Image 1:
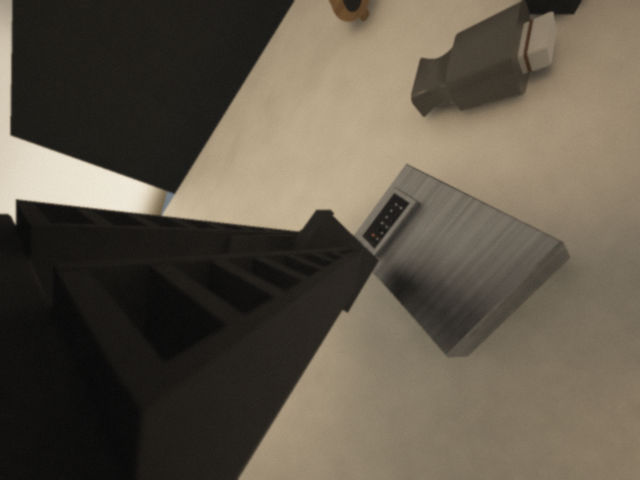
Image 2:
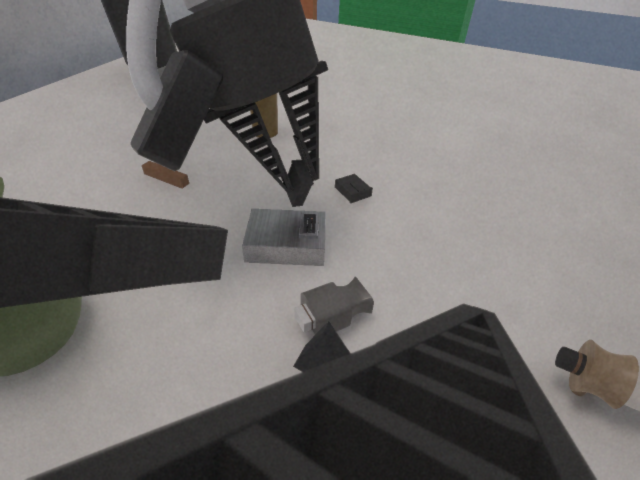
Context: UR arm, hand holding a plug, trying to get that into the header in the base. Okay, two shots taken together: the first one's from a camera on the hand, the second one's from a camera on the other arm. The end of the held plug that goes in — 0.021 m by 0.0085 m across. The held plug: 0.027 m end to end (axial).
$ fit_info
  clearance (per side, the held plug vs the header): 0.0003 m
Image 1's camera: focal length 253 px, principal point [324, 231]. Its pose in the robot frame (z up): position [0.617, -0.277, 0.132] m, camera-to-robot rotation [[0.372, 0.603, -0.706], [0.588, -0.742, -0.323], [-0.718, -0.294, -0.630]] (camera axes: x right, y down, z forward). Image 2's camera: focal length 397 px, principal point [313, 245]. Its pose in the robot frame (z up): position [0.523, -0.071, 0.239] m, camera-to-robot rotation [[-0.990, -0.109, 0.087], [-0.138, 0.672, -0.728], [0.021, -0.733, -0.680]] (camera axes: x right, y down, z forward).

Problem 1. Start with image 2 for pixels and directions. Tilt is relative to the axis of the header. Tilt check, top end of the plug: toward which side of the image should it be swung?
Left
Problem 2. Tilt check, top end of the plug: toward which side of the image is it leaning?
Right
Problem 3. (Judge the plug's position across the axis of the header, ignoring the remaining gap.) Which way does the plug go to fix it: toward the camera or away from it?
Toward the camera, 23 mm.
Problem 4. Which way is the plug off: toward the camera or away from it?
Away from the camera, 23 mm.
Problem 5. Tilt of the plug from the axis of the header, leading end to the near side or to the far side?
Far side
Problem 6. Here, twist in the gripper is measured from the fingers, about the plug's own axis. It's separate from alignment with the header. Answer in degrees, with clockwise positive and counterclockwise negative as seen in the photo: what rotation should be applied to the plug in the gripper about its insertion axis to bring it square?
-6°
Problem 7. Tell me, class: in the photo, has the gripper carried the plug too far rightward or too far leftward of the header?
It has carried it too far leftward.
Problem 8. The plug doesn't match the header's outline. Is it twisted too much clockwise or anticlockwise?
anticlockwise
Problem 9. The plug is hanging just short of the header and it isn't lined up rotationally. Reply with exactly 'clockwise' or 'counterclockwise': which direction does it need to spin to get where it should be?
clockwise
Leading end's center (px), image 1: [356, 283]
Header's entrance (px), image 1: [384, 220]
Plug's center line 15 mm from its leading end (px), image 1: [328, 259]
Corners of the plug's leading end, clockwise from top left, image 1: [363, 257], [379, 260], [348, 313], [334, 305]
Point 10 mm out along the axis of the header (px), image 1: [368, 211]
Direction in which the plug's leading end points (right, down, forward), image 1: [0.67, 0.61, 0.44]
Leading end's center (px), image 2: [292, 195]
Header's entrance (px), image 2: [309, 223]
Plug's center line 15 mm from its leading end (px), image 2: [298, 182]
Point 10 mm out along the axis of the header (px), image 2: [309, 212]
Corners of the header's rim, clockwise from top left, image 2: [304, 213], [316, 214], [315, 233], [302, 232]
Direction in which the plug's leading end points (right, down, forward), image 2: [-0.30, 0.52, 0.80]
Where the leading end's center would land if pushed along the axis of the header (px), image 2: [293, 204]
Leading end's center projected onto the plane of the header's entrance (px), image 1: [370, 286]
